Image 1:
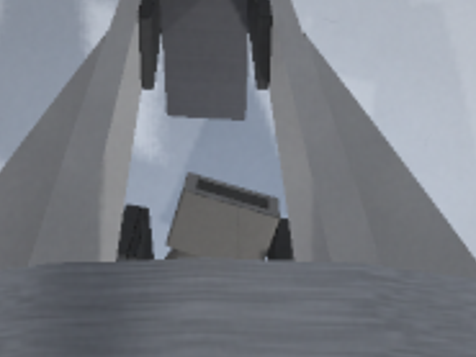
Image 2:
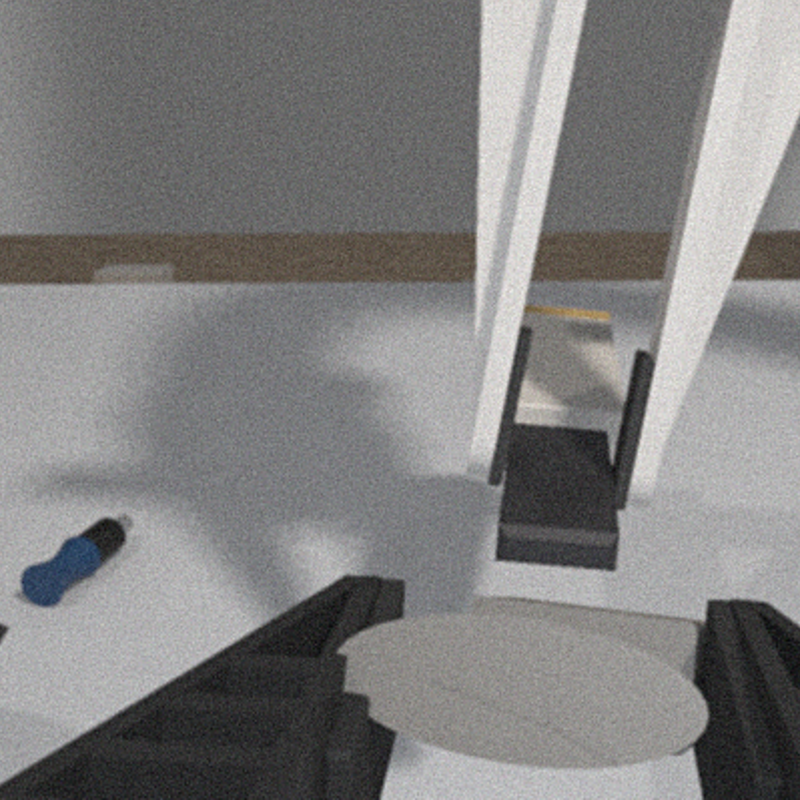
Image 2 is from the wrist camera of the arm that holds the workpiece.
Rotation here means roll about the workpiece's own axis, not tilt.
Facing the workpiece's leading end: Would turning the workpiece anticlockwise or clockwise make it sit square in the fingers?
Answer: clockwise
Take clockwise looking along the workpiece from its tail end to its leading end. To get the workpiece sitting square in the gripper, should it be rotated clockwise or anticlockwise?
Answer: anticlockwise
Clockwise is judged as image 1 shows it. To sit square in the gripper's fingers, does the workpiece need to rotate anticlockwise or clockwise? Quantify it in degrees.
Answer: clockwise, 3.2 degrees
